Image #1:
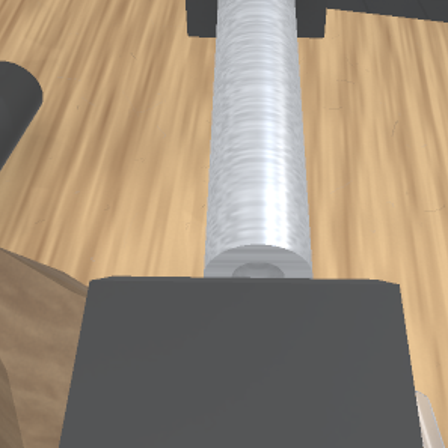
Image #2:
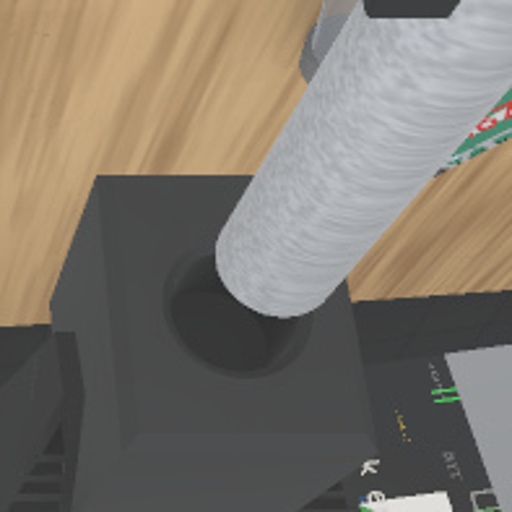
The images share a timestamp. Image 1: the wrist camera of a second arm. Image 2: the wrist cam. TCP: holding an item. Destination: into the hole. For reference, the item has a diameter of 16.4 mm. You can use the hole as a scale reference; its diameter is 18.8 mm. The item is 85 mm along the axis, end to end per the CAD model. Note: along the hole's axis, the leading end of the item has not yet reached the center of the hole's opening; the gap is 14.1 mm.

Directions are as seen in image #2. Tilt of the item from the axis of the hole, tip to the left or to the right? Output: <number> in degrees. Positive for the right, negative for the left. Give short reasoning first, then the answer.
Tip at (275, 261)
50 mm back along its center line: (425, 54)
If it were straight, that would be at (430, 54)
The difference has a component of 4.5 px to the left
At about 10.02 px/mm, that's 4.5 / 10.02 = 0.4 mm
Its back end leans asin(0.4 / 50) = 0° that way
Answer: 0
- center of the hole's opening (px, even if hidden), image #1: (246, 358)
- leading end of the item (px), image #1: (258, 277)
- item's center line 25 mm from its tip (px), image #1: (257, 157)
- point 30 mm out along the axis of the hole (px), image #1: (249, 192)
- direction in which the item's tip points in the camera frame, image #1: [-0.01, 0.69, -0.73]
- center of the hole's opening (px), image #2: (237, 307)
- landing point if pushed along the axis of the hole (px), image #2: (246, 300)
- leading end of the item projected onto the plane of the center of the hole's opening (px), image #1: (257, 363)
